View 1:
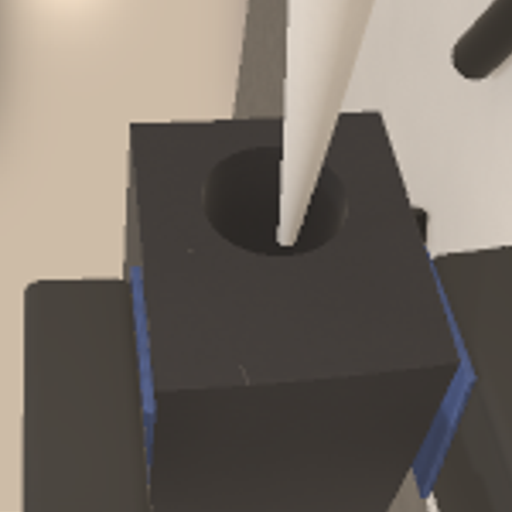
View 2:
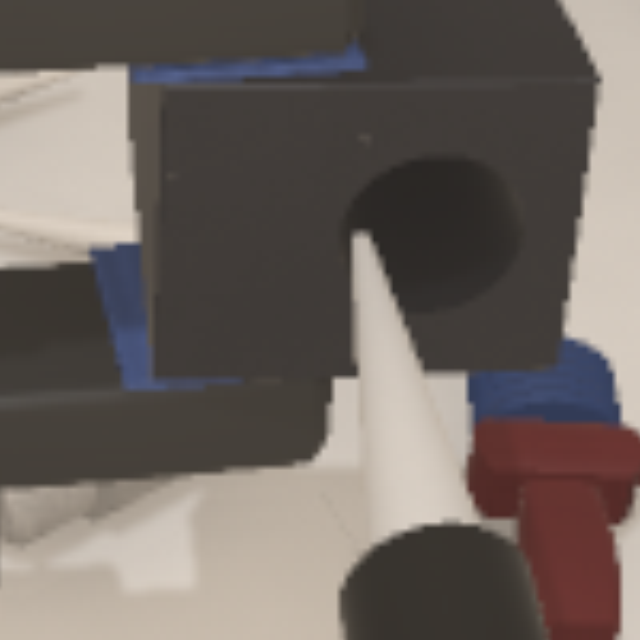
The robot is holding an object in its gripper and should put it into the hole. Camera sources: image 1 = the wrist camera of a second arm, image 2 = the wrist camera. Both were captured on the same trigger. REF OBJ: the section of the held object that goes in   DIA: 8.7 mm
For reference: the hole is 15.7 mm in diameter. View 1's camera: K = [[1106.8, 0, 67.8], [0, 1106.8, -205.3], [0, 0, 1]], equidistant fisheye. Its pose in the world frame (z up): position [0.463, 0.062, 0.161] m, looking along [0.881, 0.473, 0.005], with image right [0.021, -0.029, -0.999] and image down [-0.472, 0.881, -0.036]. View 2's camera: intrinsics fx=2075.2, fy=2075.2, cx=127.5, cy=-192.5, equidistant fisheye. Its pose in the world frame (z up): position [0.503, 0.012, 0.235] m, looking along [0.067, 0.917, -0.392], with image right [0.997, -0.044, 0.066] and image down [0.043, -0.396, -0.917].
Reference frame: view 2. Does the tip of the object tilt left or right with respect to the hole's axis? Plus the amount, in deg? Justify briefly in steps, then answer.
Tip at [361, 242]
30 mm back along its center line: [409, 470]
If it were straight, that would be at [421, 474]
The difference has a component of 10.2 px left
At about 14.31 px/mm, that's 10.2 / 14.31 = 0.7 mm
Its tail end leans asin(0.7 / 30) = 1° that way, so its tip points right
Answer: right, 1 deg
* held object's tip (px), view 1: [286, 239]
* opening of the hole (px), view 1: [275, 199]
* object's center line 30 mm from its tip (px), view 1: [327, 22]
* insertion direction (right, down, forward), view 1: [0.01, 0.88, 0.47]
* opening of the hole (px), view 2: [431, 236]
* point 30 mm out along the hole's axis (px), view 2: [503, 464]
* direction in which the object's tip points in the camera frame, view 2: [-0.02, -0.35, 0.94]
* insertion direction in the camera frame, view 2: [-0.05, -0.36, 0.93]
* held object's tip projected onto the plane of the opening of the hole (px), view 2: [360, 240]
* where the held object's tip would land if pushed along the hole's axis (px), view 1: [286, 242]
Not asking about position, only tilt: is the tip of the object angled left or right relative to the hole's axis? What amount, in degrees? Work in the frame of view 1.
0 deg
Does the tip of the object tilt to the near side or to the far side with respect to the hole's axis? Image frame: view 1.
far side
